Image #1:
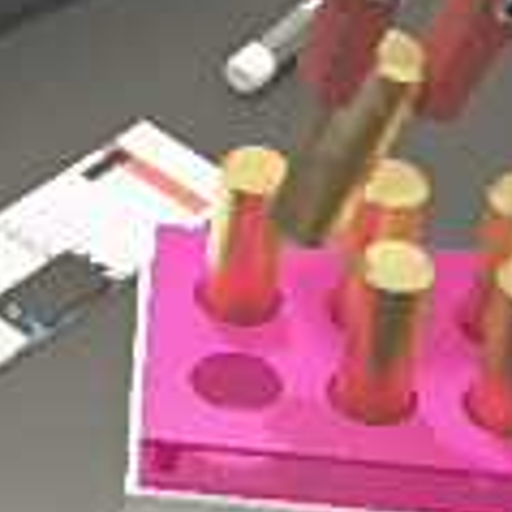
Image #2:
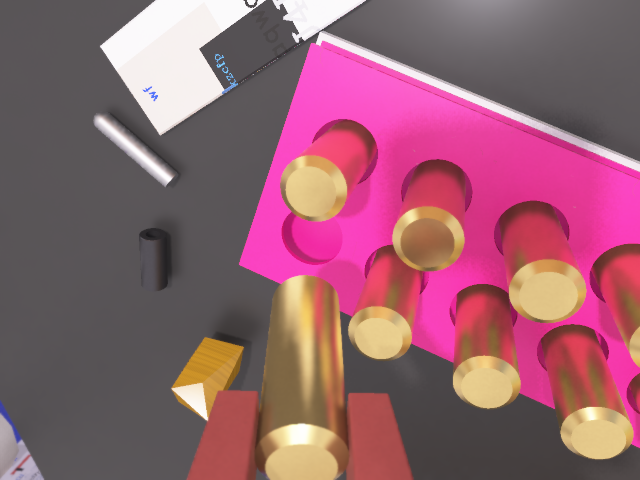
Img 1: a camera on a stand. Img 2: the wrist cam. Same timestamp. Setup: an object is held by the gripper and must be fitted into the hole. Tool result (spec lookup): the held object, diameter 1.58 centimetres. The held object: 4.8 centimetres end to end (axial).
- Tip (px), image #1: x=298, y=230
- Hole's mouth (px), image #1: x=236, y=381
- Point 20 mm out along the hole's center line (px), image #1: x=247, y=306
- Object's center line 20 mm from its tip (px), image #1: x=338, y=155
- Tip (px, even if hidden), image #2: x=305, y=298
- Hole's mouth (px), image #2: x=311, y=236
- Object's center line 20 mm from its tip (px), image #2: x=304, y=354
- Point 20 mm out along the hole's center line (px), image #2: x=292, y=263
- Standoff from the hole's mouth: 38.1 mm
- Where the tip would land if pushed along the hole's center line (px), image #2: x=339, y=237
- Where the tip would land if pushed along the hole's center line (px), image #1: x=275, y=375
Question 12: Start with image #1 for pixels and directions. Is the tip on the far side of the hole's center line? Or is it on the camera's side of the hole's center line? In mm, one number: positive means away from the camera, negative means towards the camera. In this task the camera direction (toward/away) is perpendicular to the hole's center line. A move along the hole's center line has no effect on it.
4.1
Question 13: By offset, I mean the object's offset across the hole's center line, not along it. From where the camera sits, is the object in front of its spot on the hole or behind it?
behind
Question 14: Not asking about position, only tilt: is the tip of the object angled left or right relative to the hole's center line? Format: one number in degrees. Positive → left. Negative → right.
15.9
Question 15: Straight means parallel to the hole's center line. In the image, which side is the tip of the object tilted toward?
Left
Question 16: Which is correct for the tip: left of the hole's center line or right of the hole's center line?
Right
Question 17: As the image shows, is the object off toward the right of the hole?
Yes
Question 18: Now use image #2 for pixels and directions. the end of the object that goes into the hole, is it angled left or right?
left
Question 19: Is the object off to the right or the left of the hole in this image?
The right
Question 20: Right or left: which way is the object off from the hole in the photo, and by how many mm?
Right, 8.9 mm
